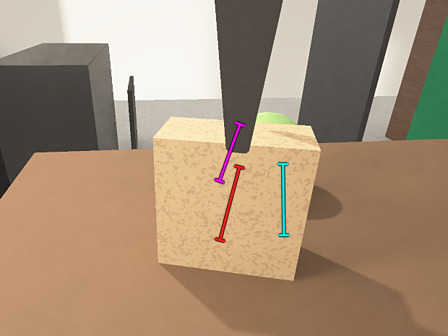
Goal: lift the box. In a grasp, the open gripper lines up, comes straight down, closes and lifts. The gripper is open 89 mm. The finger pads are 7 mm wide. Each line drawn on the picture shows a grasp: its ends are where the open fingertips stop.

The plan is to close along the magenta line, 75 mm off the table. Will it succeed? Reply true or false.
true
